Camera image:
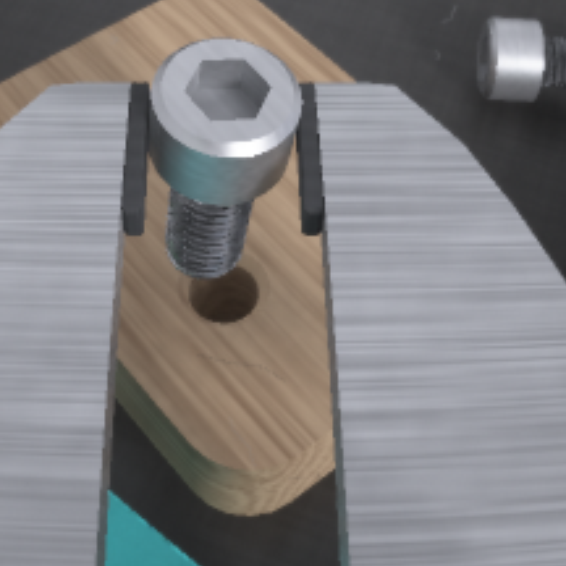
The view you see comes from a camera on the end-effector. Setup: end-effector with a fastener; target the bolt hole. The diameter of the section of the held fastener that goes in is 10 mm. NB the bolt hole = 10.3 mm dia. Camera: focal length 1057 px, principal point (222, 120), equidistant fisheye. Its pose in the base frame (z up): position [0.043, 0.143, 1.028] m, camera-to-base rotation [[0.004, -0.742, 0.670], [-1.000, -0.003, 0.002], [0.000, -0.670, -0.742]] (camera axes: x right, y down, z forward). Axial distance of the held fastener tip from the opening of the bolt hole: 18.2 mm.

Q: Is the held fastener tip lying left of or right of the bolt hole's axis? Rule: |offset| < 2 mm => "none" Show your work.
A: Tip at (203, 246), bolt hole at (223, 287)
Gap along the axis ≈ 18.2 mm
Pushed straight in, it lands at (205, 321)
Its miss has a component of 18.5 px left
Scale that way ≈ 7.08 px/mm
Offset = 18.5 / 7.08 = 2.6 mm
=> Left
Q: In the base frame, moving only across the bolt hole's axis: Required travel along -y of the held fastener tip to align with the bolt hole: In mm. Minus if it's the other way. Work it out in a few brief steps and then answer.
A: Move right ≈ 2.6 mm, along [0.02, -1.00, 0.00]
Move farther from the camera ≈ 5.7 mm, along [1.00, 0.02, 0.00]
y: 2.6 × -1.0 + 5.7 × 0.02 = -2.5 mm
=> 2.5
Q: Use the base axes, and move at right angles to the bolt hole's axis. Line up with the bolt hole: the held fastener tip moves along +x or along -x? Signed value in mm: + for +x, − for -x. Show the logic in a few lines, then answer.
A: Move right ≈ 2.6 mm, along [0.02, -1.00, 0.00]
Move farther from the camera ≈ 5.7 mm, along [1.00, 0.02, 0.00]
x: 2.6 × 0.02 + 5.7 × 1.0 = 5.8 mm
=> 5.8
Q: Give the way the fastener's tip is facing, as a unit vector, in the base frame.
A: [0.09, 0.09, -0.99]
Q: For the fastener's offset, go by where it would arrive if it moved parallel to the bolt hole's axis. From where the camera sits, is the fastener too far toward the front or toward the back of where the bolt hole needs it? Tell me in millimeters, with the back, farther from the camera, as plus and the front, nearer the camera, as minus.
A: -5.7 mm
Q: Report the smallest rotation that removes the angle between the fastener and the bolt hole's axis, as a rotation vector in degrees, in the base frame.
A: [-5, 5, 0]
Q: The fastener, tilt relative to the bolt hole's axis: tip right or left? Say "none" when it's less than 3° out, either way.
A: Left
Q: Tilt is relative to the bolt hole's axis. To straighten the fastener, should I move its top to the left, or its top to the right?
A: Top to the left
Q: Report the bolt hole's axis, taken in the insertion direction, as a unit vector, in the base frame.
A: [0.00, 0.00, -1.00]
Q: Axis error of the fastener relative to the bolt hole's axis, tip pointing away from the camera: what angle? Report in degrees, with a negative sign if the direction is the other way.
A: 5
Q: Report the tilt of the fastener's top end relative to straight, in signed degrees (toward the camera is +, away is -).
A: +5°
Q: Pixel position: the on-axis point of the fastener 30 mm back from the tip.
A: (226, 100)
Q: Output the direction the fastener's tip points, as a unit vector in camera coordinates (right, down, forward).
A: [-0.09, 0.60, 0.80]
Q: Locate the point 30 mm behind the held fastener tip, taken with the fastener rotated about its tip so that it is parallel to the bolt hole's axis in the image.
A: (199, 79)
